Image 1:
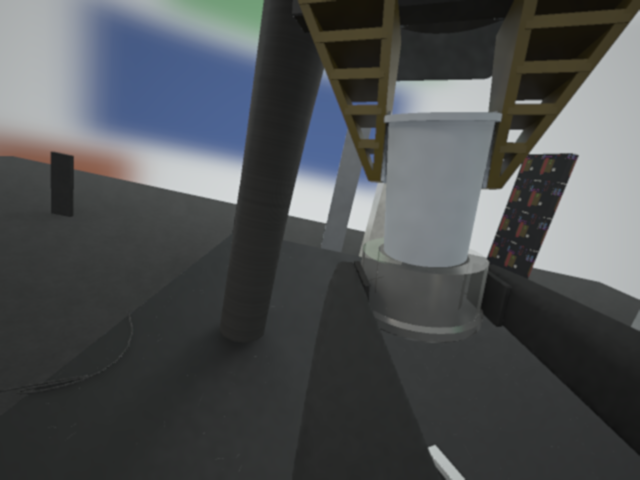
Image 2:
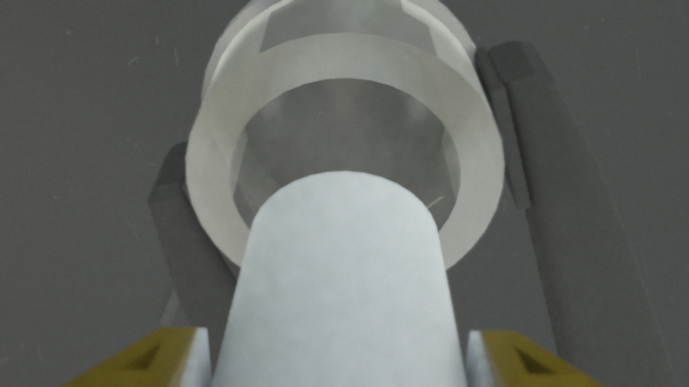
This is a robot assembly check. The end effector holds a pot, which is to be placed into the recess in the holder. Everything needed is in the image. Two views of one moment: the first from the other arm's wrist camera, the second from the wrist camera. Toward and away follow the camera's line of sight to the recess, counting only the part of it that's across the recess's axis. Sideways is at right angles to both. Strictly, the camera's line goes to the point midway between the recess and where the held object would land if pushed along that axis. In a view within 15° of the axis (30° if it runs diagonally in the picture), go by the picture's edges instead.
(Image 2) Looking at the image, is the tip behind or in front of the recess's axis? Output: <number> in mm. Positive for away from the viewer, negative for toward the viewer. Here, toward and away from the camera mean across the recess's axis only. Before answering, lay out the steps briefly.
Image 2: tip at (344, 248), recess at (344, 184)
Image 1: tip at (423, 251), recess at (422, 252)
Let g be the gap along the axis, d the offset away from image 2's camera, and s the offset to the right in image 2
s ≈ -0.1 mm
In image 2 it looks 9.7 mm out along the axis: 0.55 g + 0.83 d = 9.7
In image 1 it looks 0.3 mm out along the axis: 0.96 g - 0.28 d + 0.02 s = 0.3
Solving: g = 3.1 mm, d = 9.6 mm
Answer: 9.6

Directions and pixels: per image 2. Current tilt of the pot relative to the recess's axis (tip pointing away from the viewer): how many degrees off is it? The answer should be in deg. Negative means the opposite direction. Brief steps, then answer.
Tip at (344, 248)
20 mm back along its center line: (341, 352)
If it were straight, that would be at (343, 347)
The difference has a component of 6.0 px away from the viewer
At about 5.43 px/mm, that's 6.0 / 5.43 = 1.1 mm
Its rear end leans asin(1.1 / 20) = 3° that way, so its tip points toward the viewer
Answer: -3

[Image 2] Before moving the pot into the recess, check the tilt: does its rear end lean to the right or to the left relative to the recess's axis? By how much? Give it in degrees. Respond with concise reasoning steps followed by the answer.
Tip at (344, 248)
20 mm back along its center line: (341, 352)
If it were straight, that would be at (343, 347)
The difference has a component of 2.8 px to the left
At about 7.83 px/mm, that's 2.8 / 7.83 = 0.4 mm
Its rear end leans asin(0.4 / 20) = 1° that way, so its tip points to the right
Answer: 1° left
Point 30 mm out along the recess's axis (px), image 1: (432, 174)
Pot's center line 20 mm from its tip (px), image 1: (430, 197)
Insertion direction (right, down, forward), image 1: [-0.03, 0.96, 0.28]
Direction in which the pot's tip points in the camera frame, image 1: [0.00, 0.95, 0.32]
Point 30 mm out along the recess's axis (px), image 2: (344, 333)
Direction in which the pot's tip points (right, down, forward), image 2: [0.02, -0.60, 0.80]
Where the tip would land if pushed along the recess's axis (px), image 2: (344, 235)
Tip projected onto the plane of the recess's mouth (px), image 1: (422, 259)
